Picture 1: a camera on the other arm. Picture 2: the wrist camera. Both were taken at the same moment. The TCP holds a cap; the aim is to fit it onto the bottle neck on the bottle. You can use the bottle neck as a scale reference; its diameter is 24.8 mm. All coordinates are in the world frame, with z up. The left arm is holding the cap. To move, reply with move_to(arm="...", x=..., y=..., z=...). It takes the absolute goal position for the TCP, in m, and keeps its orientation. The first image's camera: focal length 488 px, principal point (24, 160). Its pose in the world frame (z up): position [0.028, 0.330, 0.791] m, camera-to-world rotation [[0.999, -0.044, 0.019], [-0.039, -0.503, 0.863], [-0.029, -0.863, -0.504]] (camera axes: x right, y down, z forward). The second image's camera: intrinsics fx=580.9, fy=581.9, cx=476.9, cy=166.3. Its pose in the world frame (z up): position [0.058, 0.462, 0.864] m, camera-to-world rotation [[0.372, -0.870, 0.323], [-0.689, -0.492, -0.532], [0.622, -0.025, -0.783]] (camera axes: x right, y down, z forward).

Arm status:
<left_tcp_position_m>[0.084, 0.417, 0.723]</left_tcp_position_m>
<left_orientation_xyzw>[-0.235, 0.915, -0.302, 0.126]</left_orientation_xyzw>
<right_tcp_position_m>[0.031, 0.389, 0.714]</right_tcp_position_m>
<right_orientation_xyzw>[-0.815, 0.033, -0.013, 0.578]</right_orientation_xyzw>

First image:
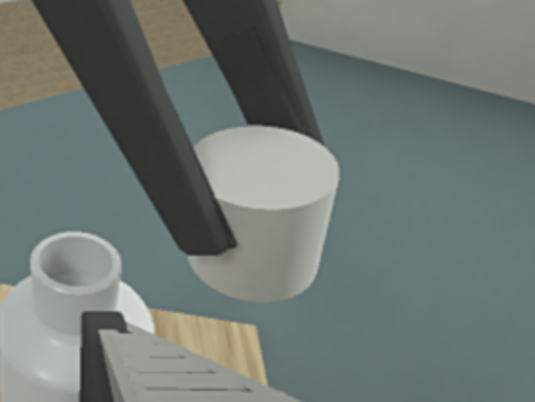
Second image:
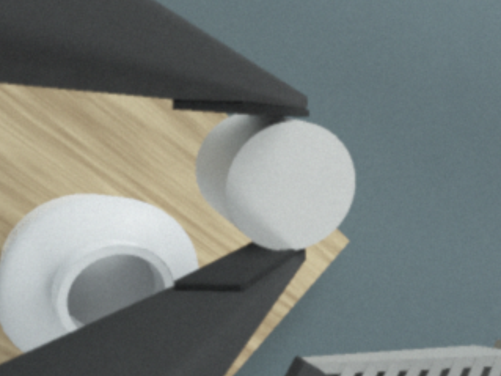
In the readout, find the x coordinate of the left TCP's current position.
0.084 m
